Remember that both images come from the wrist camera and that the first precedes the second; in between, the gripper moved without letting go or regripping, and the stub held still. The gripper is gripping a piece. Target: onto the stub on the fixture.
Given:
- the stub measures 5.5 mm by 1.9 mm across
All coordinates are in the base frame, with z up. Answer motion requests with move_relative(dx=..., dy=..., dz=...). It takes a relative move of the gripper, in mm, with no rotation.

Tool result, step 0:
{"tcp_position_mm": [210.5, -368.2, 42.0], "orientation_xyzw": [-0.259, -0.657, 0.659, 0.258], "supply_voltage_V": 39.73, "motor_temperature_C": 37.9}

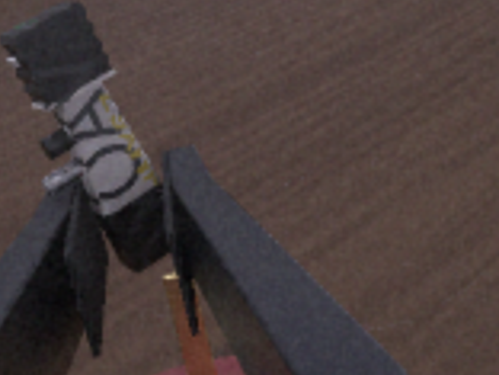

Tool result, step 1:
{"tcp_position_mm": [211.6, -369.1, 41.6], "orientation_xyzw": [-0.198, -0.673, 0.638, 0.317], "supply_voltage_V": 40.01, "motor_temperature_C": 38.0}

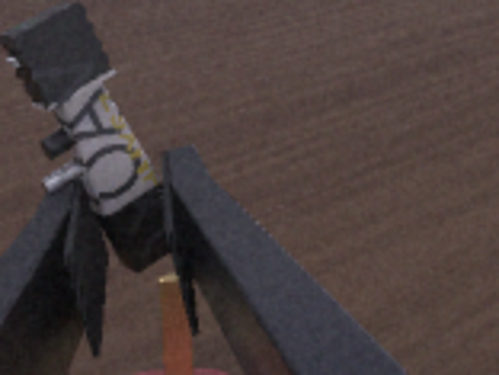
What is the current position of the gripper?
[211.6, -369.1, 41.6]
